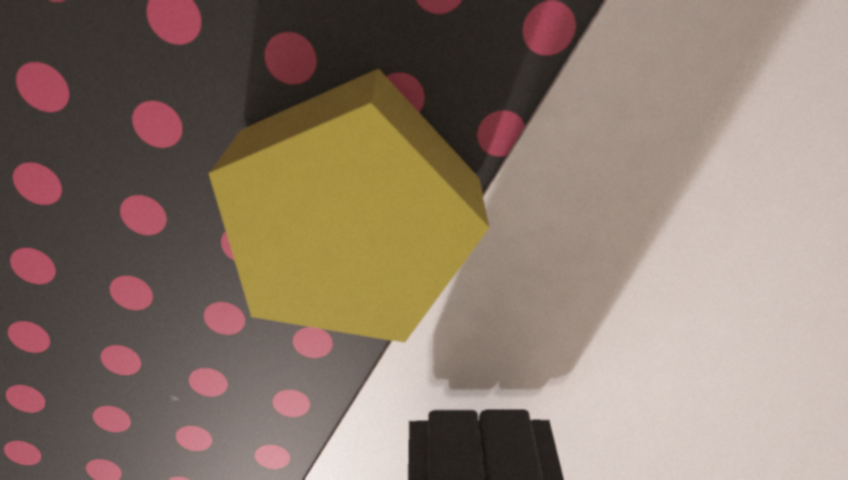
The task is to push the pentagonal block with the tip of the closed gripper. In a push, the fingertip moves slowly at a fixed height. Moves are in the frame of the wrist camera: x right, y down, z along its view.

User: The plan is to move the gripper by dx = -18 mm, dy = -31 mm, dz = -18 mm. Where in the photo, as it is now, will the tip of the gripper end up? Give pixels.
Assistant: (374, 270)

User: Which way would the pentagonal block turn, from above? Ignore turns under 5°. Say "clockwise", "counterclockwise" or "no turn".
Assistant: no turn
